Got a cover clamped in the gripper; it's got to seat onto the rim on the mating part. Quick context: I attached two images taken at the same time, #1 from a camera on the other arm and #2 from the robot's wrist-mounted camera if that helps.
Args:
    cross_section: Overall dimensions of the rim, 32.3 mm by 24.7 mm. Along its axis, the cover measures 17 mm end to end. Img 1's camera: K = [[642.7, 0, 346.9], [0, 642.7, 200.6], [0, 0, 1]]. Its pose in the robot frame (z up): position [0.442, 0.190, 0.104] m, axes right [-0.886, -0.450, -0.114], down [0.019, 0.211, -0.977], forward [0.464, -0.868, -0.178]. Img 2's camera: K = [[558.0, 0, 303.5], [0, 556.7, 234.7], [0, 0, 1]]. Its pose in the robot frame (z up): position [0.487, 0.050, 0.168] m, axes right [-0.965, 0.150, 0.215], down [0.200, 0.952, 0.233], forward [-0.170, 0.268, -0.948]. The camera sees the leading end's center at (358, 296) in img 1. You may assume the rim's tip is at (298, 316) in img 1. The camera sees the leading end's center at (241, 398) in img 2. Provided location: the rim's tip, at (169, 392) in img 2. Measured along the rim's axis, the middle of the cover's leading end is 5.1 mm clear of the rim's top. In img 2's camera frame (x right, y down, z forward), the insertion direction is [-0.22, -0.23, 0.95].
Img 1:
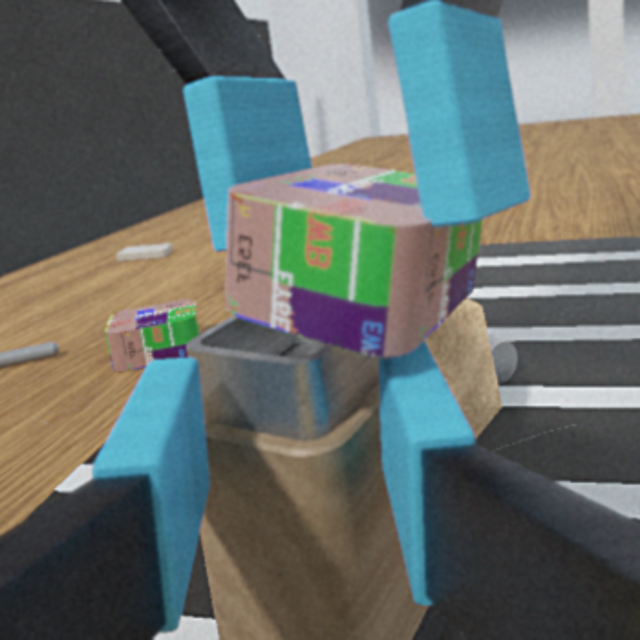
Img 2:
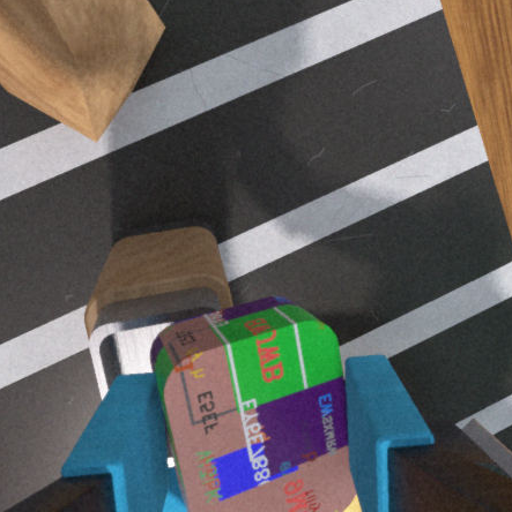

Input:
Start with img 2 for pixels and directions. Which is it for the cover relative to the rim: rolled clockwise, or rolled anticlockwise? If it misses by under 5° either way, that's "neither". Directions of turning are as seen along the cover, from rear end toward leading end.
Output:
neither
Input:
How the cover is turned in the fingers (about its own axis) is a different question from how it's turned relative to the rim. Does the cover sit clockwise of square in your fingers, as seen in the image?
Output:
No
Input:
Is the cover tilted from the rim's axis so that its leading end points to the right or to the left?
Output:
Left
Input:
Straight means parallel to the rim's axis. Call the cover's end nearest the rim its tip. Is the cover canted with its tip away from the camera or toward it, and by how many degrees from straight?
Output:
Tip away from the camera, 4°
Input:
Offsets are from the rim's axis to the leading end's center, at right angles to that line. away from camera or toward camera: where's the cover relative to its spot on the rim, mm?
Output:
away from camera, 1 mm
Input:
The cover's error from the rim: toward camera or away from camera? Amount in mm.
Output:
Away from camera, 1 mm.
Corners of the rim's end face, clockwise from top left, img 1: (175, 348), (290, 282), (404, 289), (308, 366)
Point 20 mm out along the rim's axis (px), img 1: (282, 200)
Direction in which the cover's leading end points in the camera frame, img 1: [-0.08, 0.97, 0.21]
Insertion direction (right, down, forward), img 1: [0.11, 0.98, 0.18]
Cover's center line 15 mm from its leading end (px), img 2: (266, 436)
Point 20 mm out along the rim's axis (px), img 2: (168, 455)
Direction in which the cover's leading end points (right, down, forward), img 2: [-0.38, -0.14, 0.91]
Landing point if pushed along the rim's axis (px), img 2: (238, 385)
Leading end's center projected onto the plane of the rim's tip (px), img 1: (362, 327)
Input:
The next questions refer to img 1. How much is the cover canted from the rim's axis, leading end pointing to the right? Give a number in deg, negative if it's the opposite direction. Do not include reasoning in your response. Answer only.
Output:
-11
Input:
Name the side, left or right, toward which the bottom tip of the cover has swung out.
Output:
left
